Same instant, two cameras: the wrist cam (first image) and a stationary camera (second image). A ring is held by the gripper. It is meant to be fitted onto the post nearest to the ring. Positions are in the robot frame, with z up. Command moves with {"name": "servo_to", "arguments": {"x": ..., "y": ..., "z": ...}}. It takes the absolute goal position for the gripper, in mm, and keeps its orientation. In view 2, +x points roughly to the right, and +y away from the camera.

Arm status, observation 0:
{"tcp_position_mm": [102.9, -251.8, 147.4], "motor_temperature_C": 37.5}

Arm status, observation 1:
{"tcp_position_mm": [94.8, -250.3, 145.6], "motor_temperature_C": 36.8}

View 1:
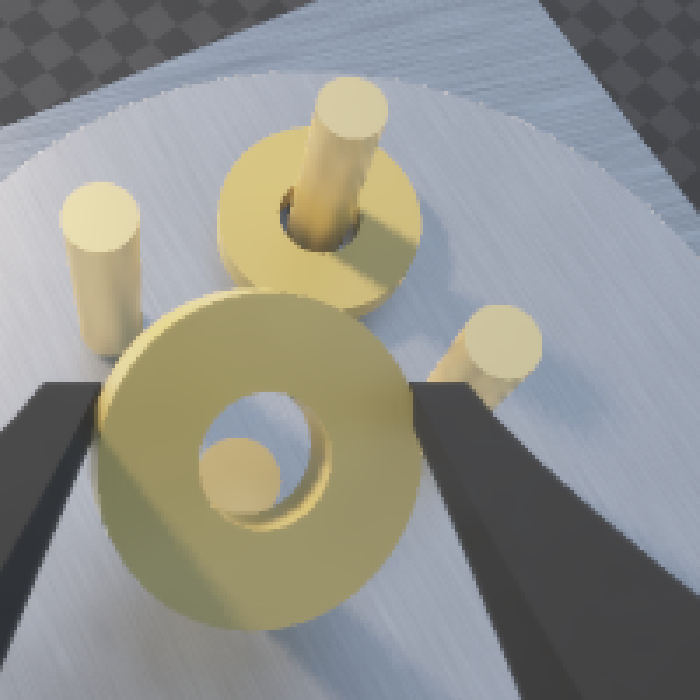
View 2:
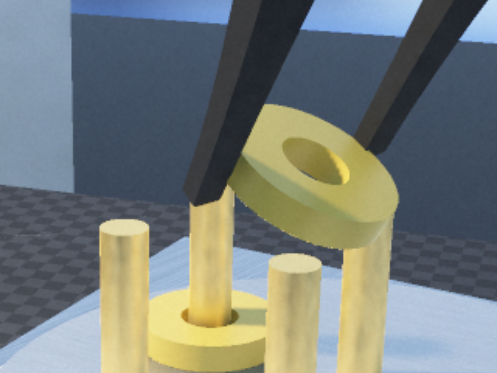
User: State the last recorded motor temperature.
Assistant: 36.8 C
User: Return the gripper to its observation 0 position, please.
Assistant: {"name": "servo_to", "arguments": {"x": 102.9, "y": -251.8, "z": 147.4}}
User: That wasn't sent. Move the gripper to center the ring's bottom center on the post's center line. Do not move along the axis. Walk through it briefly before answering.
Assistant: Now at [94.8, -250.3, 145.6]
Move by [-0.2, 0.0, 0.0]
x: 94.8 - 0.2 = 94.6
y: -250.3 + 0.0 = -250.3
z: 145.6 + 0.0 = 145.6
Answer: {"name": "servo_to", "arguments": {"x": 94.6, "y": -250.3, "z": 145.6}}
